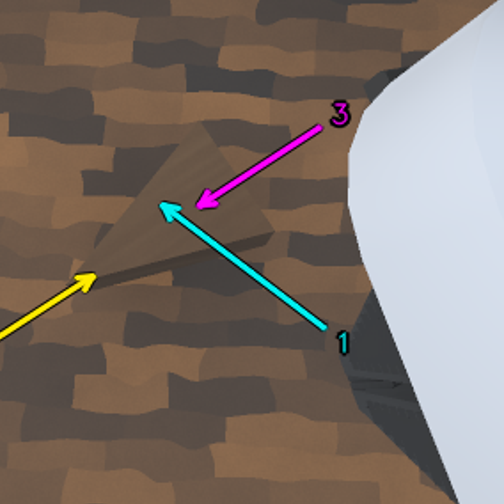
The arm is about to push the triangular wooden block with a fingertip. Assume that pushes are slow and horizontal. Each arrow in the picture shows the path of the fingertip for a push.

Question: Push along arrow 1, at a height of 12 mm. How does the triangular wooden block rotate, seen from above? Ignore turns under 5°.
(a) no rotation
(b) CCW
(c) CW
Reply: b
